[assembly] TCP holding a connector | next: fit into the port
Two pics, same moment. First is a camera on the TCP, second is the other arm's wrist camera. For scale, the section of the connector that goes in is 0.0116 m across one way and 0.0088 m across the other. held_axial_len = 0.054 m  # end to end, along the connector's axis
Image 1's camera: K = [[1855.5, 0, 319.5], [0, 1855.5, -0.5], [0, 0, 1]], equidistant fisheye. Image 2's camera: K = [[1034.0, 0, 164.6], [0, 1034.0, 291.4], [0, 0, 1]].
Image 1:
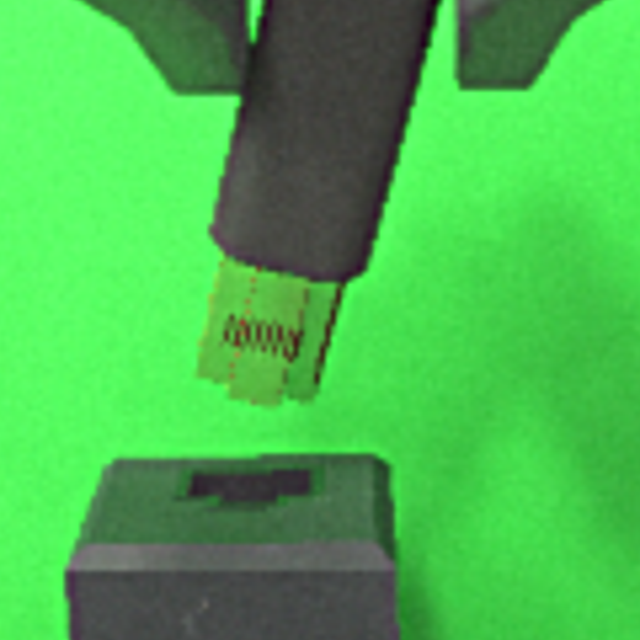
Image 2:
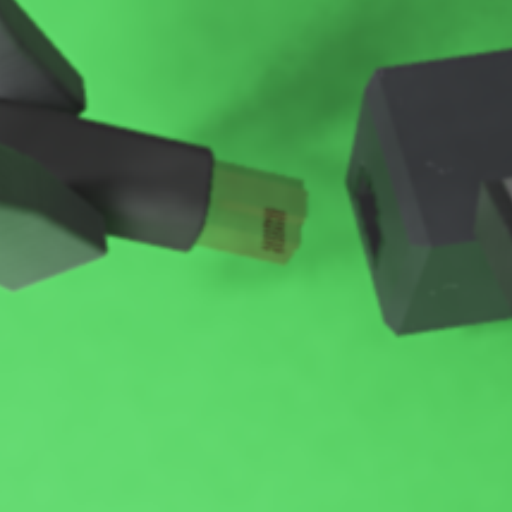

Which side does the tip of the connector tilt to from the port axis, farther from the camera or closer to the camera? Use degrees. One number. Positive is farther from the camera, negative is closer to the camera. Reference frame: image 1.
18
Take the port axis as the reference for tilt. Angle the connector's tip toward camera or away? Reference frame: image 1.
toward
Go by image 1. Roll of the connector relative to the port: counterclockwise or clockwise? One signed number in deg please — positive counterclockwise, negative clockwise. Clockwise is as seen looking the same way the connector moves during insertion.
0
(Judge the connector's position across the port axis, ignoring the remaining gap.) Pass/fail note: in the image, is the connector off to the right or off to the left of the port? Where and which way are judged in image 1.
Off to the right
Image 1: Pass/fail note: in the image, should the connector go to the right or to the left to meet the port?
To the left
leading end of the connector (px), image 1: (255, 373)
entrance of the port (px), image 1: (250, 483)
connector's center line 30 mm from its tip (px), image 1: (325, 100)
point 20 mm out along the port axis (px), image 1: (244, 286)
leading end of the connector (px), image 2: (295, 222)
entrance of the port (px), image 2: (368, 216)
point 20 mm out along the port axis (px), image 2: (239, 235)
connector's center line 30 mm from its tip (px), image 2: (104, 179)
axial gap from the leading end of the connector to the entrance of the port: 11 mm
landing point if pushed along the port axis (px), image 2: (367, 211)
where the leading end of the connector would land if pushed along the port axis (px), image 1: (259, 482)
